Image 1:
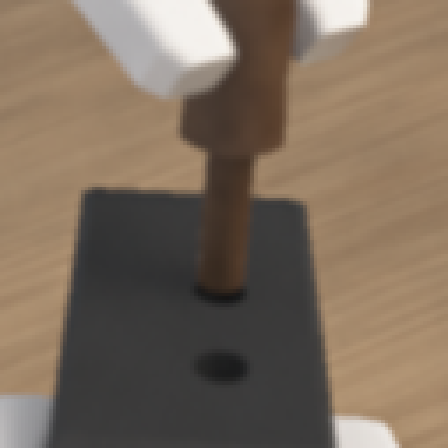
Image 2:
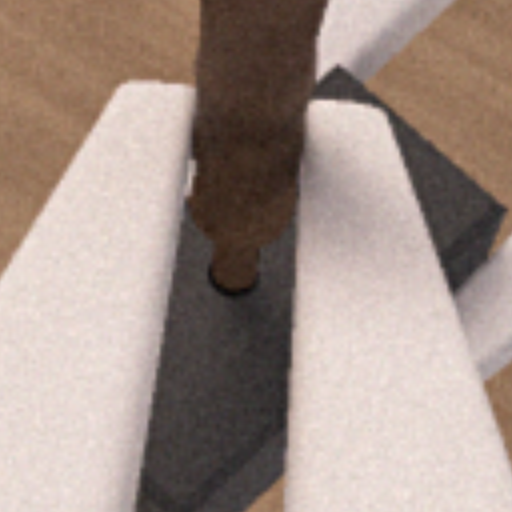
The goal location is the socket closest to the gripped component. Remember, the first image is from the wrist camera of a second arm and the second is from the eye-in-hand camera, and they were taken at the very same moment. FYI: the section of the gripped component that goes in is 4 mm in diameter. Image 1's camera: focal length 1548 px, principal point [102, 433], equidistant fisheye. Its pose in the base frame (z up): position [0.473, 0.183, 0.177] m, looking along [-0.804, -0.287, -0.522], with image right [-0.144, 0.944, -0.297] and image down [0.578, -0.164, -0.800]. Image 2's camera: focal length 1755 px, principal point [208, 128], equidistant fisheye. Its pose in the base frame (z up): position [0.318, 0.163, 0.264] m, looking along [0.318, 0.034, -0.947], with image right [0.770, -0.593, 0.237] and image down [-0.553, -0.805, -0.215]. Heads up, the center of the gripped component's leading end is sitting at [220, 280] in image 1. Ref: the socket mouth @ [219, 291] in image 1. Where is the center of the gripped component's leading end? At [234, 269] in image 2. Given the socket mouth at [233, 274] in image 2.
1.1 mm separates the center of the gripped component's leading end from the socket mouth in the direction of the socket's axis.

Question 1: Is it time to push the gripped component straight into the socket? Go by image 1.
Yes. It's lined up and straight, so guide it straight in.
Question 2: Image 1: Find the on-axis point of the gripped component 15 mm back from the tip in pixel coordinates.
[233, 116]
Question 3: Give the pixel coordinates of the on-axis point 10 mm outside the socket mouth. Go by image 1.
[228, 185]
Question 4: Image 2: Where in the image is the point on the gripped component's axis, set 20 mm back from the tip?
[245, 165]
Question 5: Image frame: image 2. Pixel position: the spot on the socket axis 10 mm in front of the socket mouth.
[238, 226]
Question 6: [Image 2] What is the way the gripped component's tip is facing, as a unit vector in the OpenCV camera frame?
[-0.03, 0.47, 0.88]
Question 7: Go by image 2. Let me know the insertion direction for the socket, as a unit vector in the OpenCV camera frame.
[-0.03, 0.47, 0.88]
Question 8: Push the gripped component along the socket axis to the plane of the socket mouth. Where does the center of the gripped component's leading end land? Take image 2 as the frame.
[234, 274]
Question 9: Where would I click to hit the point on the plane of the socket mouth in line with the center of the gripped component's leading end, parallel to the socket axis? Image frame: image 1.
[219, 291]
